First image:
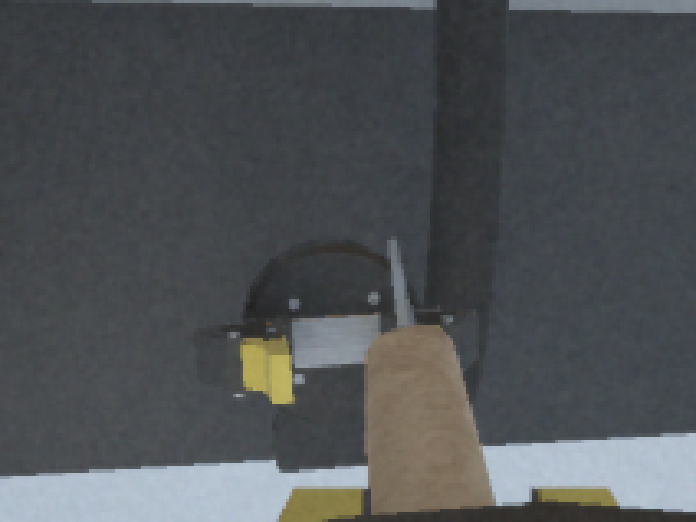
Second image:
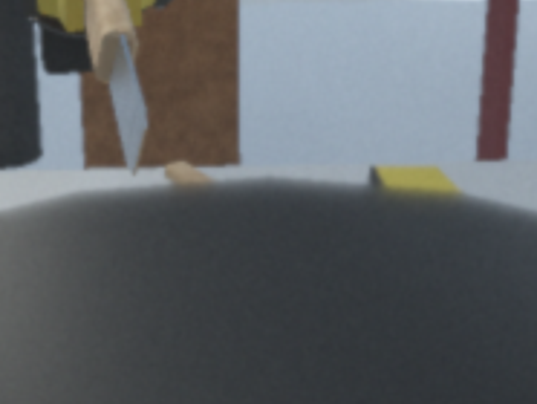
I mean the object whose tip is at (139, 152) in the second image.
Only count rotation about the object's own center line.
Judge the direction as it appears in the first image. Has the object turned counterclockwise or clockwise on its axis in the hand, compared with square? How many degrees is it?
counterclockwise, 13°
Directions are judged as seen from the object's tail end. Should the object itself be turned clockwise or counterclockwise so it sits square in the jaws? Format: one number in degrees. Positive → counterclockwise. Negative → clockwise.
-13
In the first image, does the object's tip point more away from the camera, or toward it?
away
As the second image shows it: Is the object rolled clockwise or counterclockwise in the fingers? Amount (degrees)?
clockwise, 13°
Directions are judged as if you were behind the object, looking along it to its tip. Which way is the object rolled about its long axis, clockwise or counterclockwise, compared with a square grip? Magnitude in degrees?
counterclockwise, 13°
